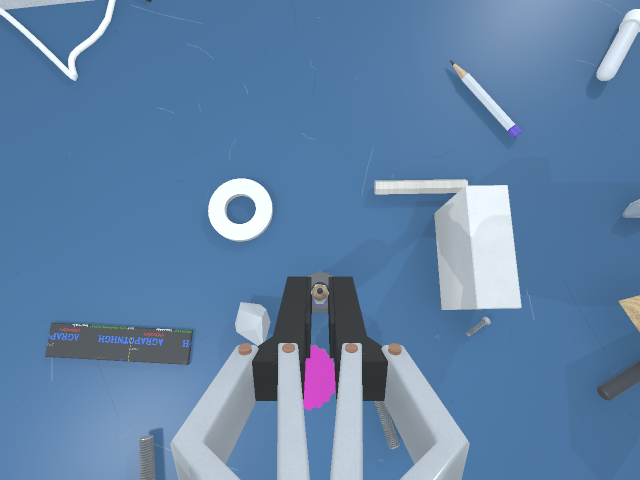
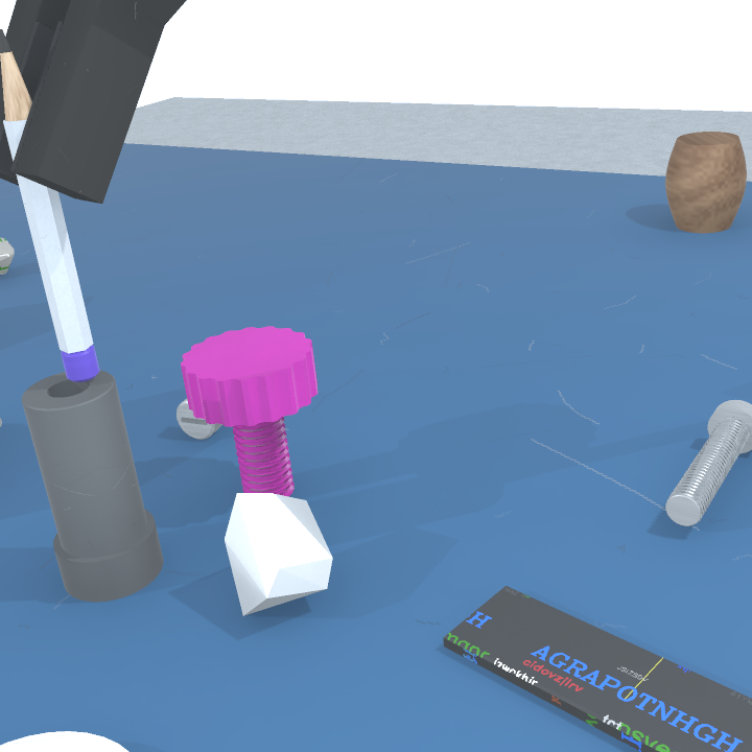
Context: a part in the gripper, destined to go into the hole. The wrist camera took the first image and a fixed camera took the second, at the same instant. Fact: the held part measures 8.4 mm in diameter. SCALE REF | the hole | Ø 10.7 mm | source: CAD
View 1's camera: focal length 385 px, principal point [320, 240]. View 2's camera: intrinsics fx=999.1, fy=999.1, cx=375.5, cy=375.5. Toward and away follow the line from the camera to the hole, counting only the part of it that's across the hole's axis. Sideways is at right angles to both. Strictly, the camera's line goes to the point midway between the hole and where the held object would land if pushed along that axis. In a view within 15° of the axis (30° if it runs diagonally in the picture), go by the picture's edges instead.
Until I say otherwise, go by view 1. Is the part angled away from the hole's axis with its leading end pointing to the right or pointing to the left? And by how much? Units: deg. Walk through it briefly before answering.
Leading end at [319, 298]
50 mm back along its center line: [319, 294]
If it were straight, that would be at [319, 294]
The difference has a component of 0.0 px to the left
At about 2.04 px/mm, that's 0.0 / 2.04 = 0.0 mm
Its back end leans asin(0.0 / 50) = 0° that way
Final answer: 0 degrees
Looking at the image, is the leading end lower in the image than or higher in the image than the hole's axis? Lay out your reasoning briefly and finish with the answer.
Leading end at [319, 298], hole at [320, 290]
Gap along the axis ≈ 1.1 mm
Pushed straight in, it lands at [319, 298]
Its miss has a component of 8.0 px toward the bottom of the picture
Scale that way ≈ 1.62 px/mm
Offset = 8.0 / 1.62 = 4.9 mm
Final answer: lower
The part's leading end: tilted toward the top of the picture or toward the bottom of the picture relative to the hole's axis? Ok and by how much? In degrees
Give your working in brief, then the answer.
Leading end at [319, 298]
50 mm back along its center line: [319, 294]
If it were straight, that would be at [319, 294]
The difference has a component of 0.0 px toward the top of the picture
At about 2.06 px/mm, that's 0.0 / 2.06 = 0.0 mm
Its back end leans asin(0.0 / 50) = 0° that way
Final answer: 0 degrees
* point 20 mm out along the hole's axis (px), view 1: [320, 288]
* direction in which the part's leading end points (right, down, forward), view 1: [0.00, 0.19, 0.98]
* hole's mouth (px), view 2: [68, 388]
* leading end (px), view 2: [84, 376]
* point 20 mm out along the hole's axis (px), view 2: [50, 315]
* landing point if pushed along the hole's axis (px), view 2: [84, 380]
